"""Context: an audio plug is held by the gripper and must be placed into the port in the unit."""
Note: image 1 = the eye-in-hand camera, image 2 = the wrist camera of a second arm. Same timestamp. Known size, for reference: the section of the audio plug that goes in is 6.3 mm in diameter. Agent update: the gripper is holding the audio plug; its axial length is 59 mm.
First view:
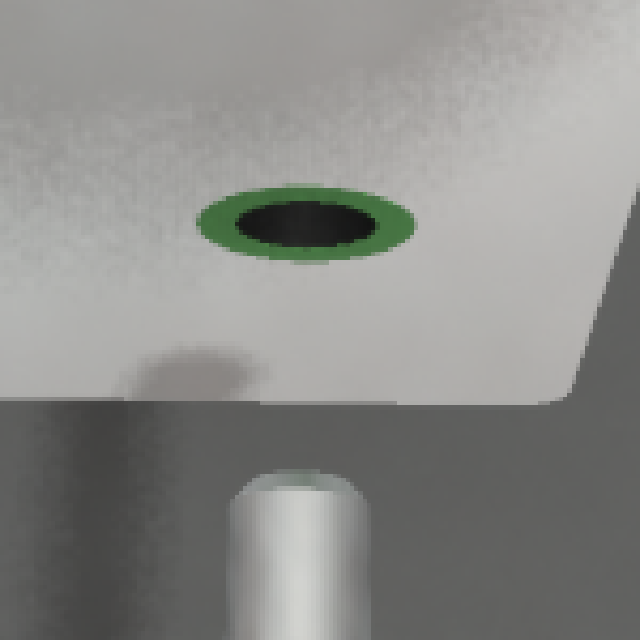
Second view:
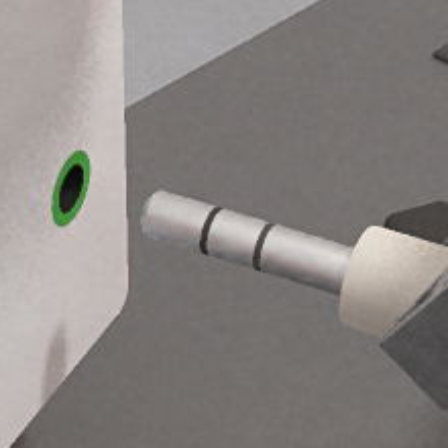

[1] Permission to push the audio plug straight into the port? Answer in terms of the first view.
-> Yes. It's lined up and straight, so guide it straight in.
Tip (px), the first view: (300, 483)
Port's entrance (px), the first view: (306, 224)
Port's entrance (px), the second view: (71, 188)
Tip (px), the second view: (148, 211)
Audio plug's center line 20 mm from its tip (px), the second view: (288, 254)
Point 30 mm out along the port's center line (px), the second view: (277, 250)
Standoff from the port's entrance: 12 mm
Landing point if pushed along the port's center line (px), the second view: (70, 188)
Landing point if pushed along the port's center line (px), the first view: (303, 223)
